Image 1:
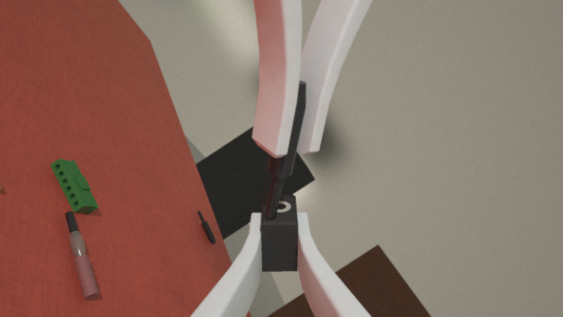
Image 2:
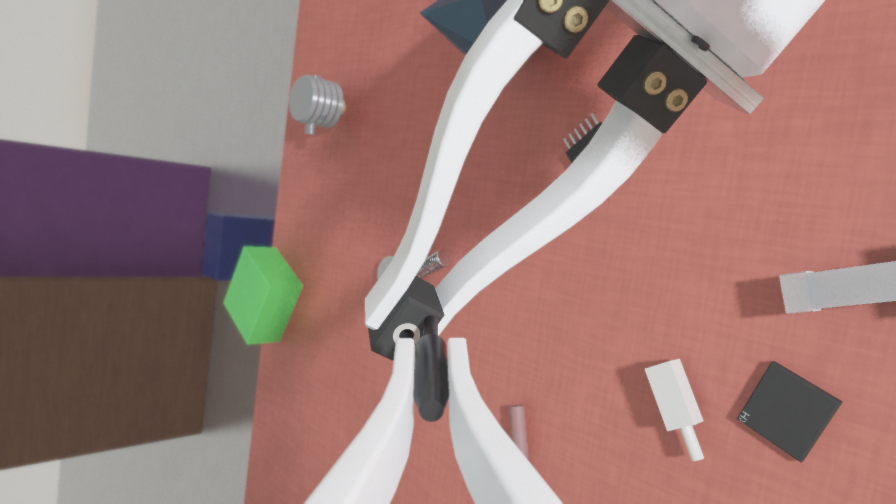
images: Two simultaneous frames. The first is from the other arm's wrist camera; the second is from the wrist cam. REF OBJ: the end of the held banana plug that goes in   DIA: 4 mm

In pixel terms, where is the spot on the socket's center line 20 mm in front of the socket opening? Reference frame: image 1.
(279, 157)
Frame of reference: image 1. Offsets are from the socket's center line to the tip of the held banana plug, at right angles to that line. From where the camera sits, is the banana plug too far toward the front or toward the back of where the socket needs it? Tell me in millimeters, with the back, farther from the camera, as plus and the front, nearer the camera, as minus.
-7.6 mm
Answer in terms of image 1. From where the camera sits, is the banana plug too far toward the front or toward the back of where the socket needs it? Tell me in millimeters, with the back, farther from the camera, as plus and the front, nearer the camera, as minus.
-7.6 mm
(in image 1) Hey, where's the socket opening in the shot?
(280, 206)
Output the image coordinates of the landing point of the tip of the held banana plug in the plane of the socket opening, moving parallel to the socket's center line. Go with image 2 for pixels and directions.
(430, 320)
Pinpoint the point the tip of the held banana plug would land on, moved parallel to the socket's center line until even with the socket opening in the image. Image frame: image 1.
(270, 217)
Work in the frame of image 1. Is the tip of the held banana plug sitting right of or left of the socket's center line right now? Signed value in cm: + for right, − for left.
-0.36
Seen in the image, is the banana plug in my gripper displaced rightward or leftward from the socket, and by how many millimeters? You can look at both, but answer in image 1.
Leftward, 3.6 mm
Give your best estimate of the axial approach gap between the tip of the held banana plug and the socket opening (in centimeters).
0.04
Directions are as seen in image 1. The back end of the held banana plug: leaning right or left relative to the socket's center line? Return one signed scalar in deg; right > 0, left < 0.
11
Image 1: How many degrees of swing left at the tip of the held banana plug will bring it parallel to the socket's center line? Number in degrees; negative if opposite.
-11
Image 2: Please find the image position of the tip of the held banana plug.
(430, 320)
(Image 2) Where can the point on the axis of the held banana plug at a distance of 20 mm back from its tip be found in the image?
(431, 351)
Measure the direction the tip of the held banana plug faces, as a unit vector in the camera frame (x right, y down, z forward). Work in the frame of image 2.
[-0.03, -0.29, 0.96]
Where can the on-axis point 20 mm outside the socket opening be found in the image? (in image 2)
(415, 373)
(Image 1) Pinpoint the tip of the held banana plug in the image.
(270, 216)
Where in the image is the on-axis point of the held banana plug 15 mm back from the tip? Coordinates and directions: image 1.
(277, 179)
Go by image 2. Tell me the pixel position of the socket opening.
(406, 335)
